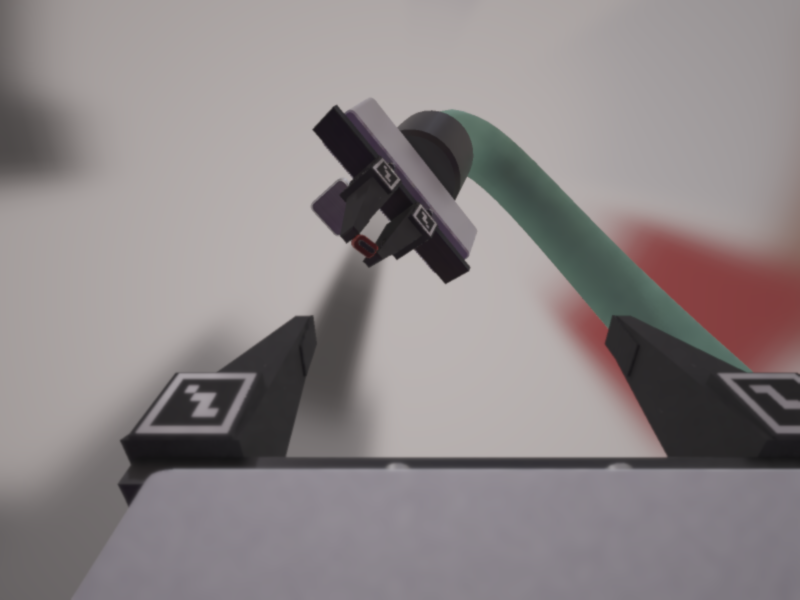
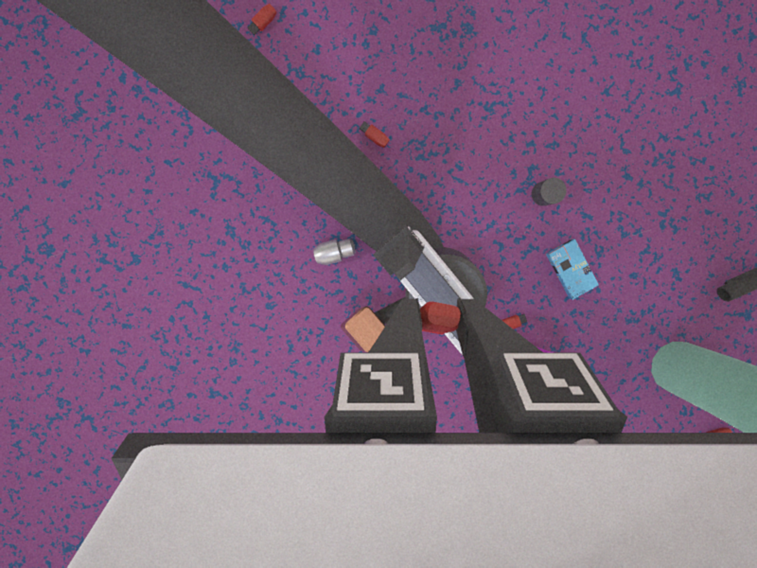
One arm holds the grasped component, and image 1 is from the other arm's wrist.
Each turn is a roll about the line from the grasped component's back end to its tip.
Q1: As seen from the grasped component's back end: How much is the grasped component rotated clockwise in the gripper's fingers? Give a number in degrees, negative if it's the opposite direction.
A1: 10

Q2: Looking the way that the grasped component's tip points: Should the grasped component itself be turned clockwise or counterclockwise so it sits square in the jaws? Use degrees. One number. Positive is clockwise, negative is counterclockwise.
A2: -10

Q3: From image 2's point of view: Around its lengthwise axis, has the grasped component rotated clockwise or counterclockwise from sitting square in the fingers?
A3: Clockwise

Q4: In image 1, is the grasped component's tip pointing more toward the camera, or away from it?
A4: Toward
